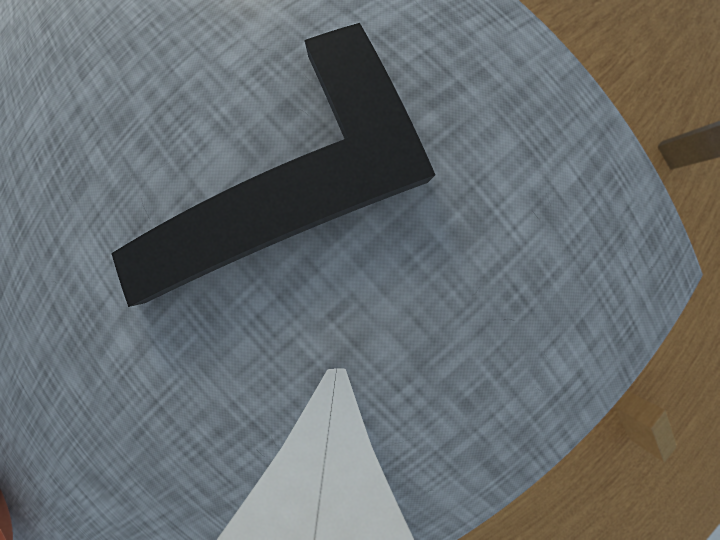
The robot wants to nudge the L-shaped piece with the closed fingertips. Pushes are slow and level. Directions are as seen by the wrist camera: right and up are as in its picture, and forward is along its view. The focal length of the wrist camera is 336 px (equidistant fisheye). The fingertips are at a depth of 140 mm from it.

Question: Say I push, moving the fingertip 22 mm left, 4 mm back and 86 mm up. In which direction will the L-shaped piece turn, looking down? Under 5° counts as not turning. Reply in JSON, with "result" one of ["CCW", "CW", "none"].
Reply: {"result": "none"}

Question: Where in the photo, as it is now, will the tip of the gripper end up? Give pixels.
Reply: (284, 170)

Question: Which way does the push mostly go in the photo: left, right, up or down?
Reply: up
